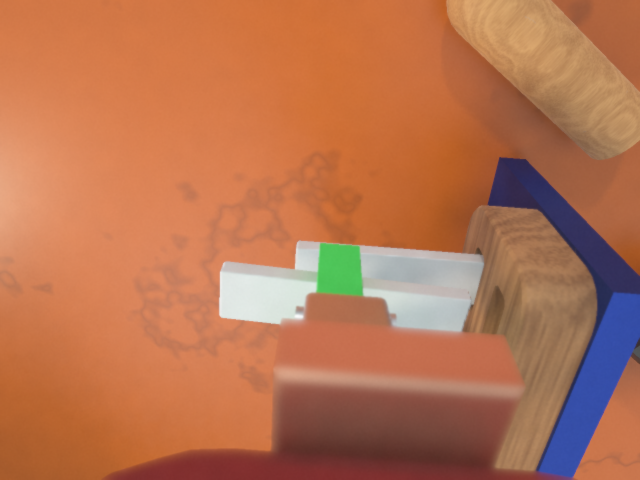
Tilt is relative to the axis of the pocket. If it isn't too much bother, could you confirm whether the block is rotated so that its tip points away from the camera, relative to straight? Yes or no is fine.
Yes
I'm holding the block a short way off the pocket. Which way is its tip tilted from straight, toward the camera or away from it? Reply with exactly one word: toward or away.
away
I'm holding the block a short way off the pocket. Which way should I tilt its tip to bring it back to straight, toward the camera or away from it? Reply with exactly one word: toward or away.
toward
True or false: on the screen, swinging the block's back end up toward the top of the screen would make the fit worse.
True
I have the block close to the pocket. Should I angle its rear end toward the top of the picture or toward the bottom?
Bottom
